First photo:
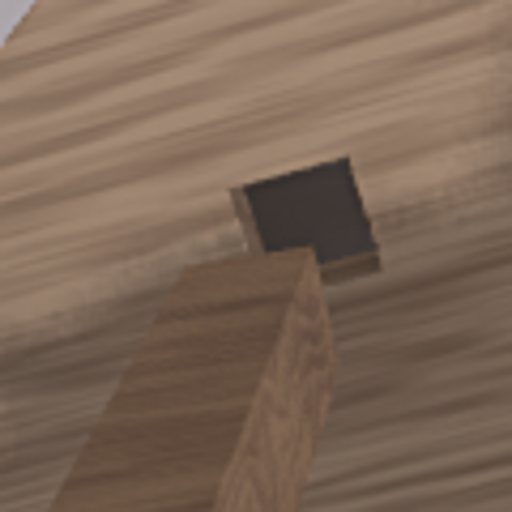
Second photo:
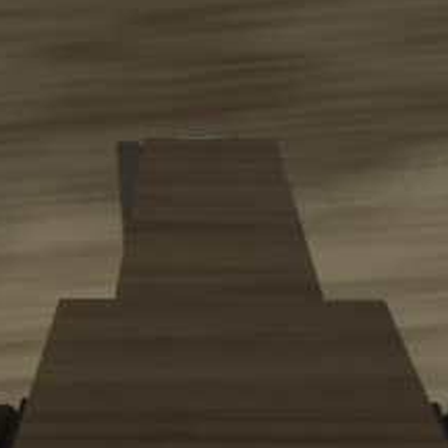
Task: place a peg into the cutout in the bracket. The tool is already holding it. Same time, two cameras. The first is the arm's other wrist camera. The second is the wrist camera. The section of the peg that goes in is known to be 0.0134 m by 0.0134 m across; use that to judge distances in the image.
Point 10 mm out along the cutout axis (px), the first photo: (297, 262)
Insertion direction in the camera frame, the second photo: [0.03, -0.01, 1.00]
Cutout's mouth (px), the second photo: (181, 199)

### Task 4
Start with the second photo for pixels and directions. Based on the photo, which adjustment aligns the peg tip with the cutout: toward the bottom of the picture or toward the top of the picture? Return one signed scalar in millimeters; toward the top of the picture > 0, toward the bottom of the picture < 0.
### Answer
-3.0

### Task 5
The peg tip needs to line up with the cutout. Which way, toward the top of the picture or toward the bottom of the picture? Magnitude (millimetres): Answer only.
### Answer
Down, 3.0 mm
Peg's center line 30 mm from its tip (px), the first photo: (206, 452)

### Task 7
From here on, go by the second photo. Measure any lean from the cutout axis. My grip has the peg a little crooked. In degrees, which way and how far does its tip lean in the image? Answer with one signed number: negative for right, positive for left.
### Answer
3°

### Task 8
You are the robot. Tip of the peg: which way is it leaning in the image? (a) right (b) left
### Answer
b

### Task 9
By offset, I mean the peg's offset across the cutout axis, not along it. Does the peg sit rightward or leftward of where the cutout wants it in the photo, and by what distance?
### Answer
Rightward, 3.8 mm

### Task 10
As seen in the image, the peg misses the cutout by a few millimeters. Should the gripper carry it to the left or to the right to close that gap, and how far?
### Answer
To the left, 3.8 mm
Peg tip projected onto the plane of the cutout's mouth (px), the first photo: (278, 262)
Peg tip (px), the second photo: (209, 204)
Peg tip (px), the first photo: (262, 317)
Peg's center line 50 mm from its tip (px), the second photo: (216, 369)
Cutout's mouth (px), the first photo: (306, 231)
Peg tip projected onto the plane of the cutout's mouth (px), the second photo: (215, 172)
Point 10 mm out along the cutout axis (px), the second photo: (175, 220)
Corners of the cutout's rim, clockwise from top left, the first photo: (228, 190), (347, 157), (383, 270), (265, 302)

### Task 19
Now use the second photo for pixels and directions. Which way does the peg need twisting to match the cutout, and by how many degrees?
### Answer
Counterclockwise, 5°

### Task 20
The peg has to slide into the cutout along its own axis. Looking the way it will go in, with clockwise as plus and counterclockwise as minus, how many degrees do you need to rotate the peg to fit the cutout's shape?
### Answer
-5°

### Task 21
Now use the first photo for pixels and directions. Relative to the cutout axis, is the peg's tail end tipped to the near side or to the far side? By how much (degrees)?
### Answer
Far side, 1°

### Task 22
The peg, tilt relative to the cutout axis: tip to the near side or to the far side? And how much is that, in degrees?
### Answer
Near side, 1°
